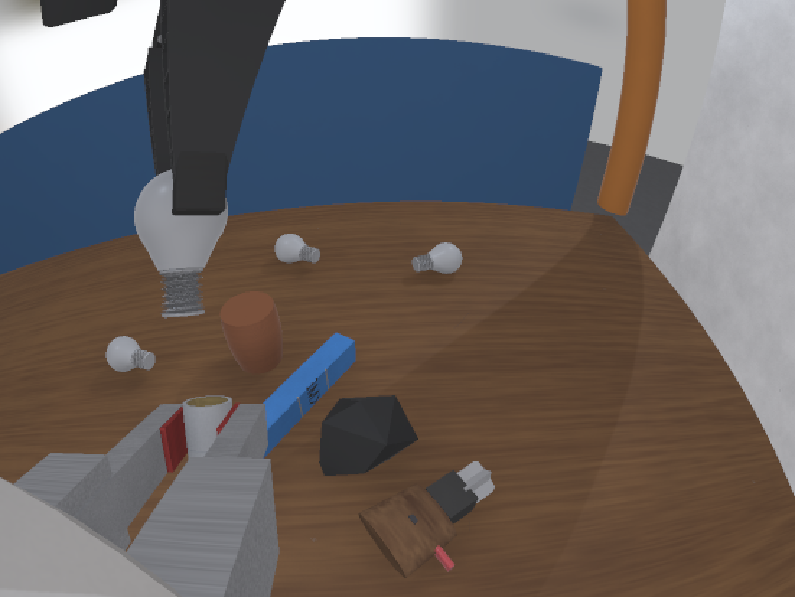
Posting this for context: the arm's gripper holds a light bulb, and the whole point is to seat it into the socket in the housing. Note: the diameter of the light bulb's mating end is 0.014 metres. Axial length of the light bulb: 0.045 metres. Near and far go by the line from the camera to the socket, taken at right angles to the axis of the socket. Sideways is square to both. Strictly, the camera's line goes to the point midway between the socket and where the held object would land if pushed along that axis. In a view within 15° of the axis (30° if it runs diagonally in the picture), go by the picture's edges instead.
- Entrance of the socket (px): (207, 401)
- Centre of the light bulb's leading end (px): (183, 315)
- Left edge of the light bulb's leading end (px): (161, 317)
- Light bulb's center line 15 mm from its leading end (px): (181, 265)
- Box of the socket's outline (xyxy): [186, 396, 227, 406]
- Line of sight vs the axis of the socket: 77.4 deg
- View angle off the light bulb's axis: 86.3 deg
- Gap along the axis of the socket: 29.7 mm
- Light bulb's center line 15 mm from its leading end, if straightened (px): (182, 265)
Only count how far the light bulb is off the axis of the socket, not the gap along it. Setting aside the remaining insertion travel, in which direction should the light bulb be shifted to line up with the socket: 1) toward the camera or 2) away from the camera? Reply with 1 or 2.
2
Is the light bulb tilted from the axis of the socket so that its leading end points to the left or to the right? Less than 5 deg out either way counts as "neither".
neither
